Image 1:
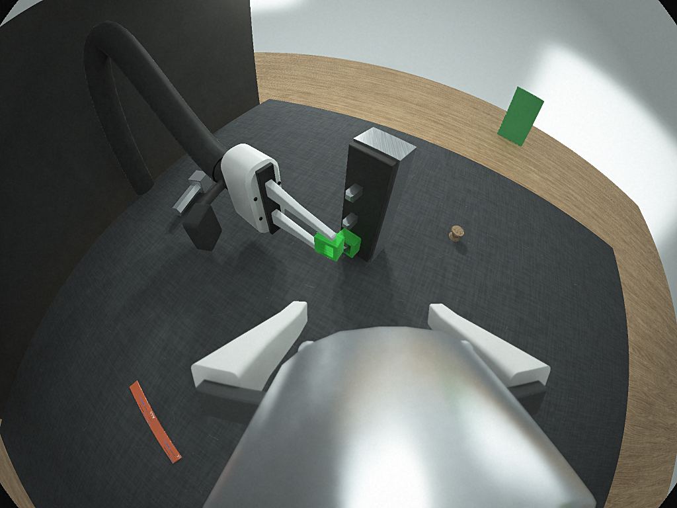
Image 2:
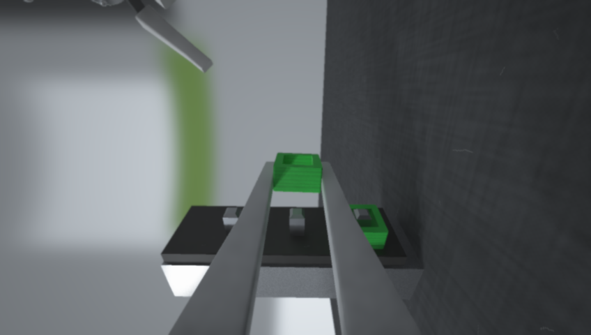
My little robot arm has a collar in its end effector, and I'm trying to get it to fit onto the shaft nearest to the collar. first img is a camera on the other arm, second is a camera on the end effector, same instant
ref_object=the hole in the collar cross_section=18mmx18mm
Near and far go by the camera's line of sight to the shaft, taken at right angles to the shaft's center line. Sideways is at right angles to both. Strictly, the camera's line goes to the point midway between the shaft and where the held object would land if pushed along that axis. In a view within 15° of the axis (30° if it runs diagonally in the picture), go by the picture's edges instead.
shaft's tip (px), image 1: [344, 226]
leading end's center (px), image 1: [332, 239]
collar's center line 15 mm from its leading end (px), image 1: [325, 249]
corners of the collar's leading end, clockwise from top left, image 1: [321, 226], [344, 236], [343, 251], [321, 241]
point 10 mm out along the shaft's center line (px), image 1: [339, 231]
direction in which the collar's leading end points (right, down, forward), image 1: [0.48, -0.73, 0.48]
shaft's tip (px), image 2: [297, 211]
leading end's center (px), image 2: [297, 182]
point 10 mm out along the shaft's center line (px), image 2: [297, 199]
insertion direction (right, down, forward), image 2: [0.00, 0.86, 0.50]
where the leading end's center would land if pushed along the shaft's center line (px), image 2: [296, 210]
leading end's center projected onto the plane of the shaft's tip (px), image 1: [345, 226]

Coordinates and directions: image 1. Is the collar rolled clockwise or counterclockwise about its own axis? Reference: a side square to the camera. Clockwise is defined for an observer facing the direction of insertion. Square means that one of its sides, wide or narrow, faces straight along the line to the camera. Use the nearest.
counterclockwise

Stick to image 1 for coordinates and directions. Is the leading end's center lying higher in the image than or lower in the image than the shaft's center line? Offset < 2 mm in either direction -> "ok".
ok
